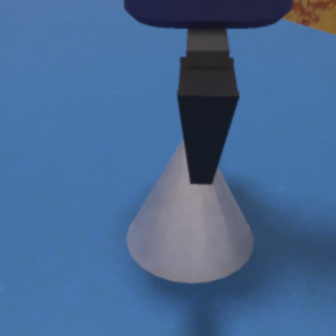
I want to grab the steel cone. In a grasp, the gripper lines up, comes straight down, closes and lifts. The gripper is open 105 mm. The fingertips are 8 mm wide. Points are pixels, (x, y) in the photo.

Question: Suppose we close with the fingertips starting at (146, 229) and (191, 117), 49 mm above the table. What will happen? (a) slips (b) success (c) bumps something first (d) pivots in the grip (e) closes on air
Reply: a
